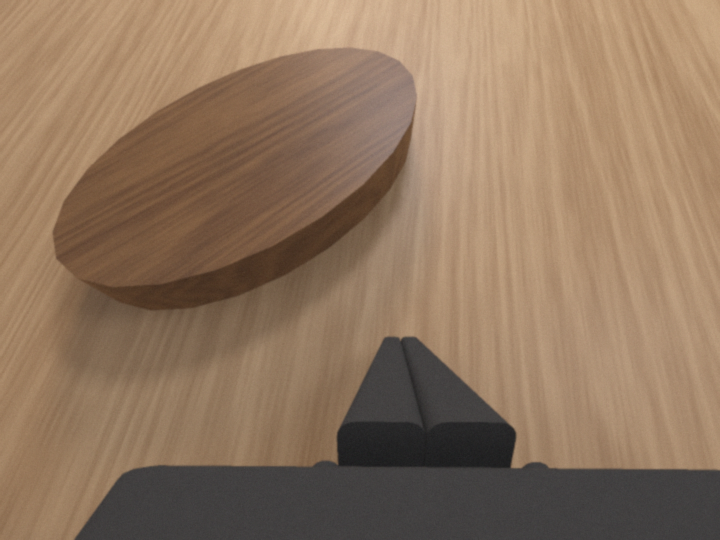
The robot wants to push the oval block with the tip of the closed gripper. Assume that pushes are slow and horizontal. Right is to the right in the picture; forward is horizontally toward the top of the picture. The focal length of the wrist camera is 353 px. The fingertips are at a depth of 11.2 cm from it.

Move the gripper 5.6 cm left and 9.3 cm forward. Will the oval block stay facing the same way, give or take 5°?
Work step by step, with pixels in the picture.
The push goes from (399, 356) to (261, 142).
In the picture, it goes mostly up.
The center of mass is at (261, 165). Projected to the push's height, it's at (263, 171).
The push's line passes right of the center of mass.
Pushing up, right of the center of mass, turns it counterclockwise.
Answer: No
